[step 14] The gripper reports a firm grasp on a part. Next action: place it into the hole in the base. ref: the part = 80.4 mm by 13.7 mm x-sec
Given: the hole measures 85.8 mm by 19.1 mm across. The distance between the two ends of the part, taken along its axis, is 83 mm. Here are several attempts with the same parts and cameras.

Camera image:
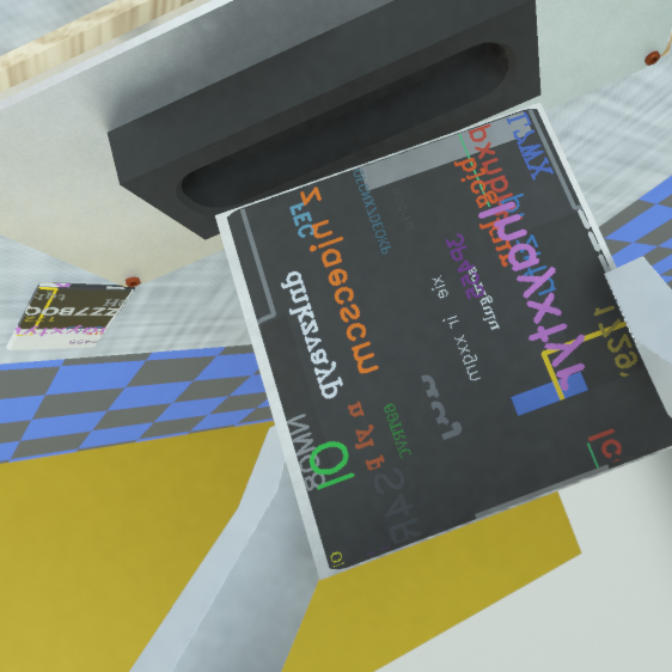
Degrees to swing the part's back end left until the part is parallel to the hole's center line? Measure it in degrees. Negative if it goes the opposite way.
0

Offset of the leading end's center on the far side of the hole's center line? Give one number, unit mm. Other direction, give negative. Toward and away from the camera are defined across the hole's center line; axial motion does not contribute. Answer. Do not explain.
-1

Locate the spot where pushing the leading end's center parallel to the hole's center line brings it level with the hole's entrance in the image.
(369, 127)

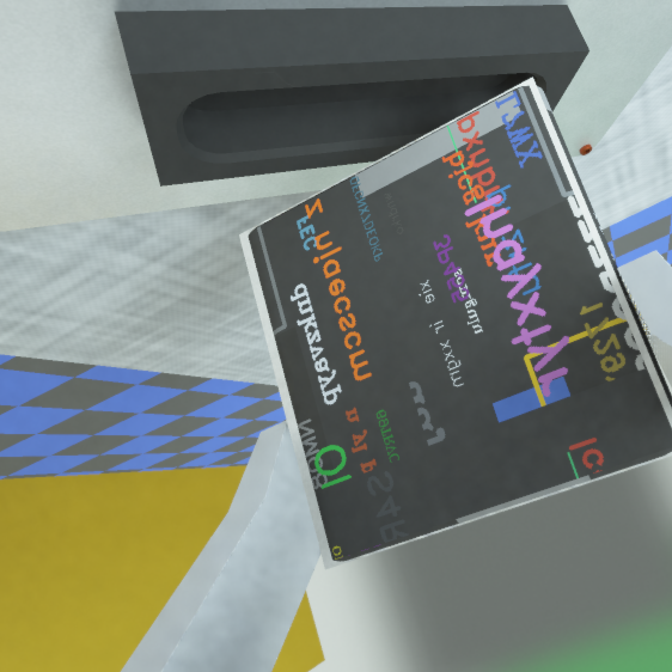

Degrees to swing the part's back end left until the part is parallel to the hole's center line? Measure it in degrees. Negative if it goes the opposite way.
-1

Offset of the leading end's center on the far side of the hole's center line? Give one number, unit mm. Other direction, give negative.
+6

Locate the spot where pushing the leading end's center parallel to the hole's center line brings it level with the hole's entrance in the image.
(374, 136)

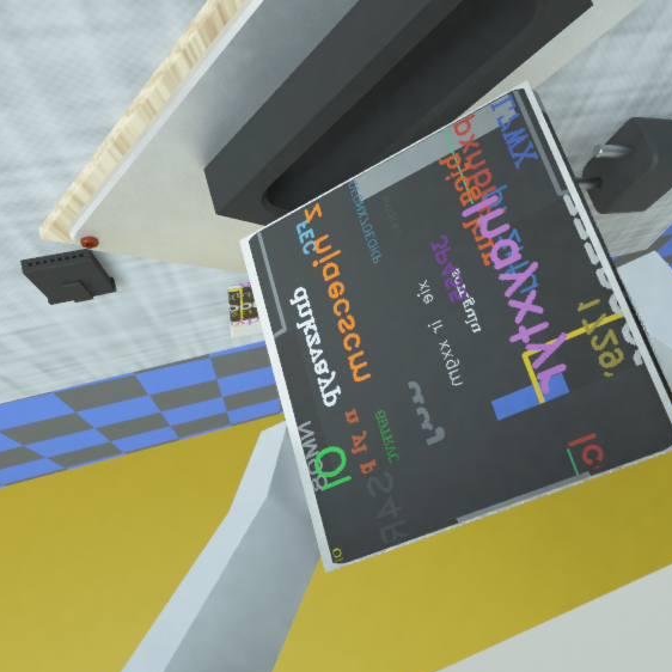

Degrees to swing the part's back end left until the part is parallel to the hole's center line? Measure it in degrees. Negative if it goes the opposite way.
-1

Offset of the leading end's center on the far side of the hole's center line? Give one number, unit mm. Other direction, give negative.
+3

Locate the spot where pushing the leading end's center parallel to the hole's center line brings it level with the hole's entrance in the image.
(370, 133)

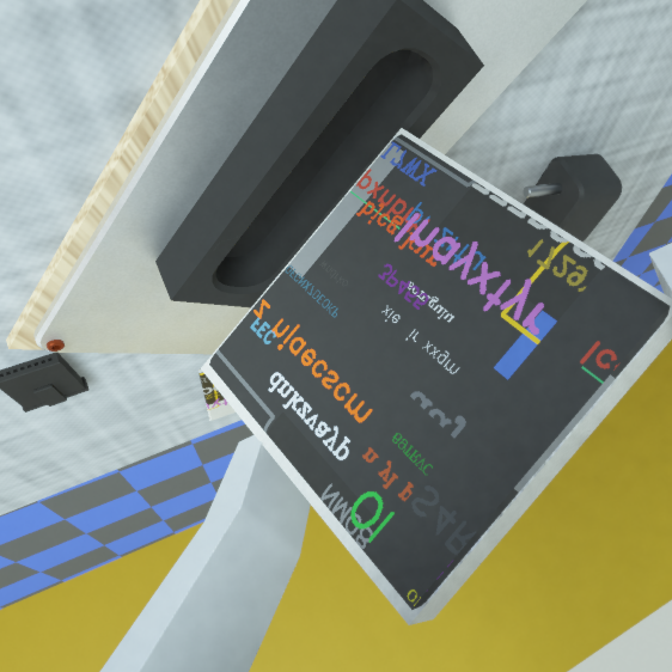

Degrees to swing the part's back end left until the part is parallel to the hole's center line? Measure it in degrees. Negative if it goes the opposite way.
+16

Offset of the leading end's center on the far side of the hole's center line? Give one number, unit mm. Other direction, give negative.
+4

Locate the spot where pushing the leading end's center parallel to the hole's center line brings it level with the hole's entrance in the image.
(292, 213)

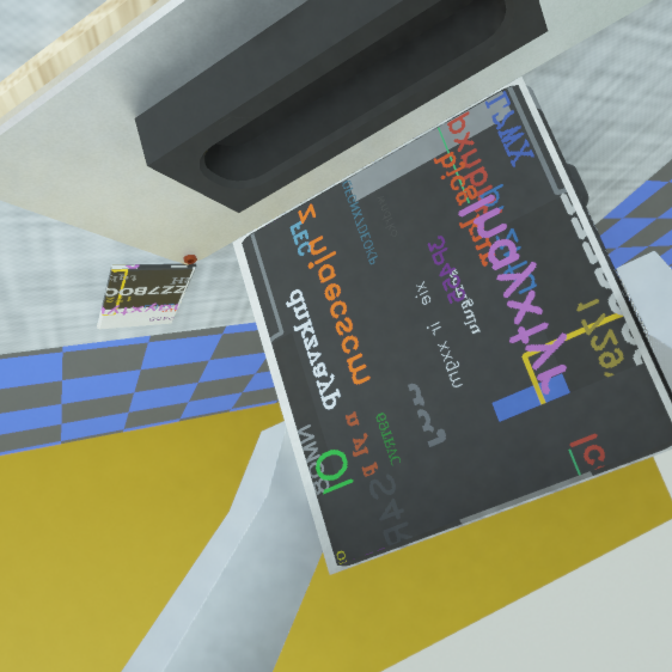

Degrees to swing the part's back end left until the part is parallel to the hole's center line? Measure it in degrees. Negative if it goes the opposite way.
0

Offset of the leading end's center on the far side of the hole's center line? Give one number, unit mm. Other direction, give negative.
0

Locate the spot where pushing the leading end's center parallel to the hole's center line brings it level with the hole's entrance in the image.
(351, 97)

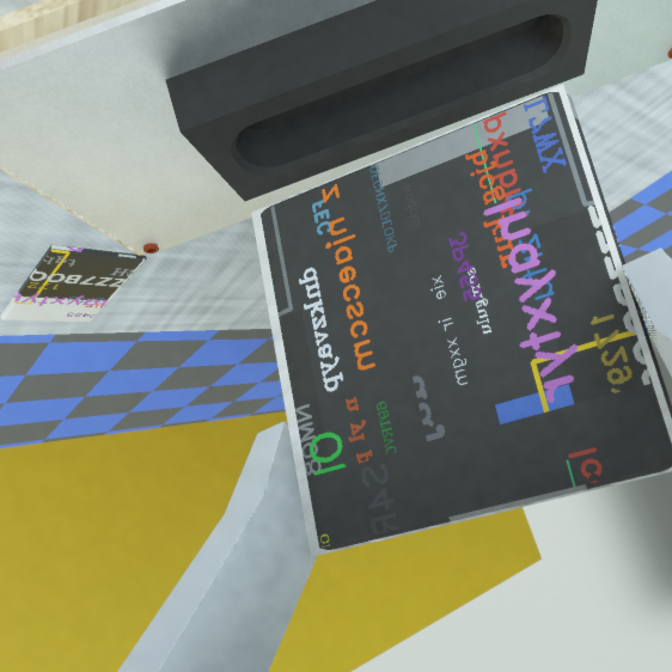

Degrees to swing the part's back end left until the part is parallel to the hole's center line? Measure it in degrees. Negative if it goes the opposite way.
-6

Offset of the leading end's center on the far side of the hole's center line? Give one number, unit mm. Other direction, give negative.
-2

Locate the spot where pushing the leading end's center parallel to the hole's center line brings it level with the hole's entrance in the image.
(384, 101)

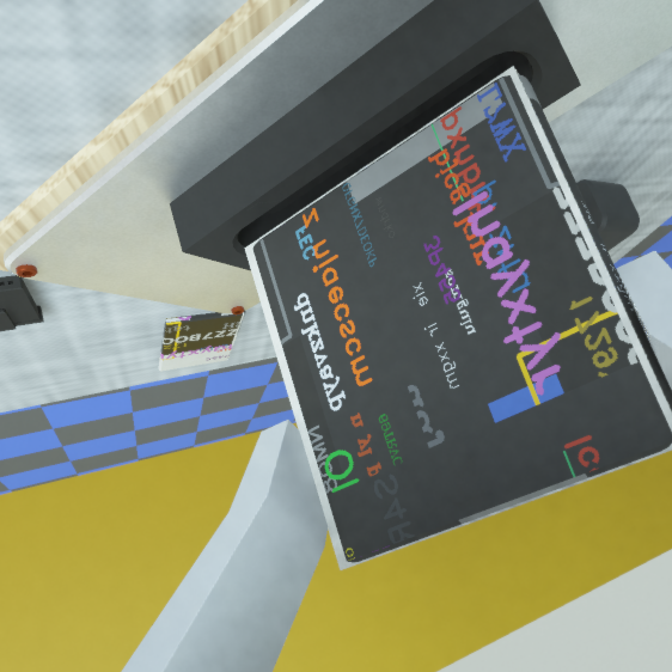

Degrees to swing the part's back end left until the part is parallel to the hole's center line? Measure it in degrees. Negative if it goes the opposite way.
0

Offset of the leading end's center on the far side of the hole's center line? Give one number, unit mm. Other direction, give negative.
-2

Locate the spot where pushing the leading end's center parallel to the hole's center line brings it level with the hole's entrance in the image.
(377, 166)
